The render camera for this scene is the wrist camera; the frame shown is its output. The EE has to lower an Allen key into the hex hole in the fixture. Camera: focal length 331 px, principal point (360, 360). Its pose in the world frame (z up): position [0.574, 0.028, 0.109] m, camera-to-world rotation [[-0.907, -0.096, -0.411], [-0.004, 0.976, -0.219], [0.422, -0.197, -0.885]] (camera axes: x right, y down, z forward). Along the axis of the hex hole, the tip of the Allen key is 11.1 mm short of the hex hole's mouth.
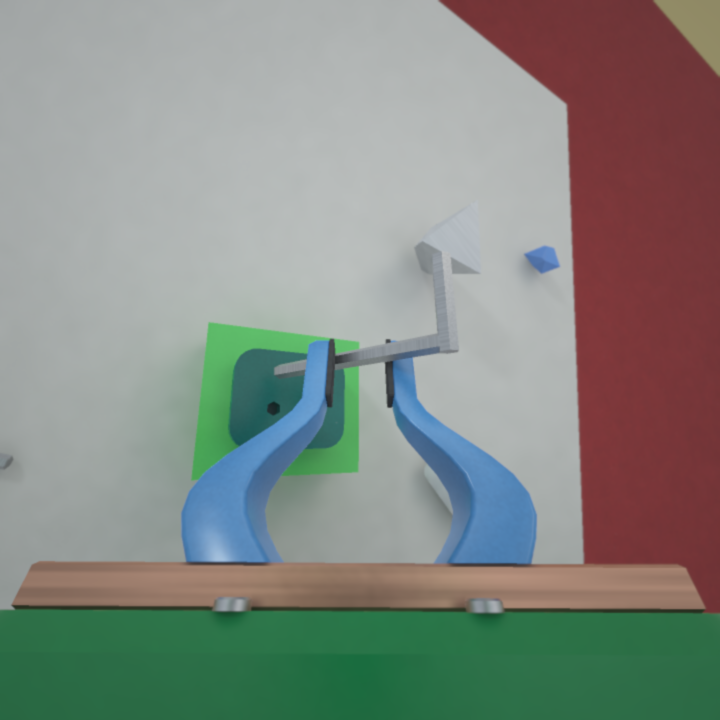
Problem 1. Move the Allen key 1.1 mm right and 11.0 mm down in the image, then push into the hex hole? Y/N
No. Tilt the Allen key's back end 27° left, pivoting on its tip. Turn it 3° clockwise, as seen from its back end. Then make that move, and guide it straight in.
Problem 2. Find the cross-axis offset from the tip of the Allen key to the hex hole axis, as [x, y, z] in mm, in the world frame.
[-1.1, 11.0, 0.0]
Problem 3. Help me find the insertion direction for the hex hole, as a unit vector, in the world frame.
[0.00, 0.00, -1.00]
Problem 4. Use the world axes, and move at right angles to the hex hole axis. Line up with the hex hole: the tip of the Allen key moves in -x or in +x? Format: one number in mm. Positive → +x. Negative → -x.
-1.1
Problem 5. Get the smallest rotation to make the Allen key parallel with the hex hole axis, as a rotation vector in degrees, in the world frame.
[0, 27, 0]
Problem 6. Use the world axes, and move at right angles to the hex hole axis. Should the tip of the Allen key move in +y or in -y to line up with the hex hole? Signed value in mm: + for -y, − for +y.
-11.0
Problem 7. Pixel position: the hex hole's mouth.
(273, 408)
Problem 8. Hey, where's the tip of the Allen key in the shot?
(278, 372)
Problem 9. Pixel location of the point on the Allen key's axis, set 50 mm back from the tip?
(415, 347)
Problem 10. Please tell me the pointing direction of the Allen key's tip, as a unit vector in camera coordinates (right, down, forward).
[-0.79, 0.14, 0.60]
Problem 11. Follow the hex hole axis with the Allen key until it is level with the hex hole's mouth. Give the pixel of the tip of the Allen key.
(272, 377)
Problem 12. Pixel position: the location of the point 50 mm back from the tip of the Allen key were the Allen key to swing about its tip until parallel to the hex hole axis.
(332, 328)
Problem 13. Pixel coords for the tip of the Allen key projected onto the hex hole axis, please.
(280, 406)
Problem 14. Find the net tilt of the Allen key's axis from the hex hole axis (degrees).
27°
